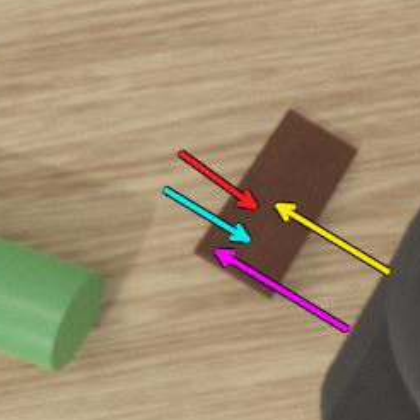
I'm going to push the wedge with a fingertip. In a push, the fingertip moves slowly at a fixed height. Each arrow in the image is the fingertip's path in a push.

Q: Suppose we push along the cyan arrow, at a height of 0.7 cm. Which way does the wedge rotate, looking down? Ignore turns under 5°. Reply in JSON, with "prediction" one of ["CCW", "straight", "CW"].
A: {"prediction": "CCW"}
